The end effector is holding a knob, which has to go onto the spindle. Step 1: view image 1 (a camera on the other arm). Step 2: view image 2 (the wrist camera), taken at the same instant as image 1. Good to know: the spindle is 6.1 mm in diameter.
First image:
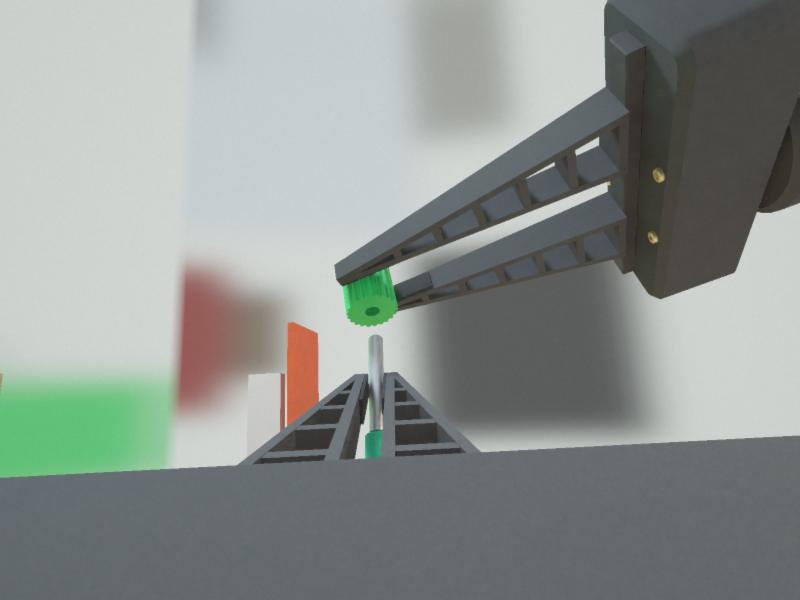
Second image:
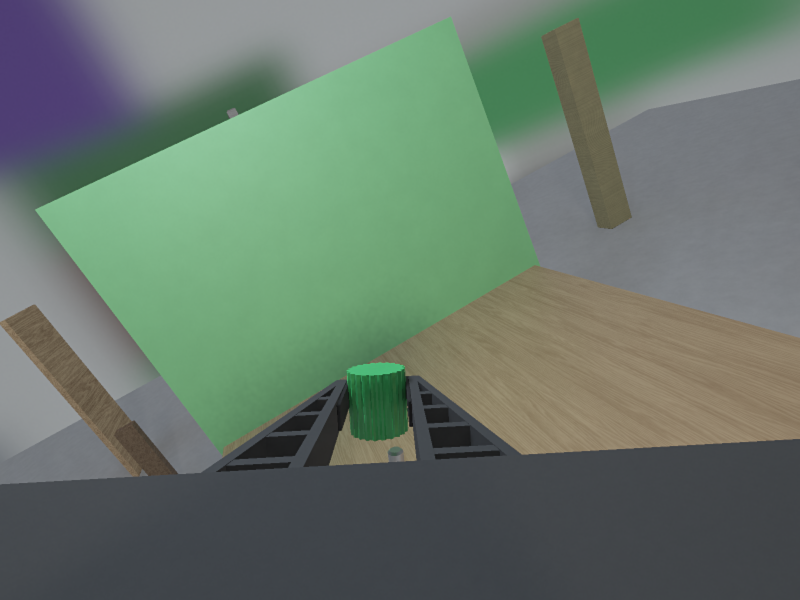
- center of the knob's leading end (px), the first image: [372, 311]
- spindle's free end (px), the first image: [375, 336]
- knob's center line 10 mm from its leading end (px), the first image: [369, 293]
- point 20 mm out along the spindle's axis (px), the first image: [374, 297]
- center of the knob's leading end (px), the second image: [379, 430]
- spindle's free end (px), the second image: [395, 449]
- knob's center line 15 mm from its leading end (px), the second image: [377, 391]
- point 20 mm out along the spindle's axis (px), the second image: [389, 402]
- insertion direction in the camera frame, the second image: [0.10, 0.97, 0.23]
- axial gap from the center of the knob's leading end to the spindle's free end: 9.6 mm
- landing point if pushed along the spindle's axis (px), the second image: [382, 452]
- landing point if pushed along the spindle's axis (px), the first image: [372, 331]

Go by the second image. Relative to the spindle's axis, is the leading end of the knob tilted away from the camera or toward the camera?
toward

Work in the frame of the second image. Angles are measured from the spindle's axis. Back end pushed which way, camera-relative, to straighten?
Toward the camera.

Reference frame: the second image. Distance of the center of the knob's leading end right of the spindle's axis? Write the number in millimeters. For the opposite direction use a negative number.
-5.1

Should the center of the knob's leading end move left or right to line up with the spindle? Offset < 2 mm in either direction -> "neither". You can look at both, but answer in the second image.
right

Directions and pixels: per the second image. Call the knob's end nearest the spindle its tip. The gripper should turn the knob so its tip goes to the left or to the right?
So the tip goes to the right.

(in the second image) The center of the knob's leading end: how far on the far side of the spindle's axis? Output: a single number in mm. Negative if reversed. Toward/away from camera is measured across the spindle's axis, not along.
-0.6

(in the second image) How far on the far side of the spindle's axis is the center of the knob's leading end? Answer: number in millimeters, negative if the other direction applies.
-0.6
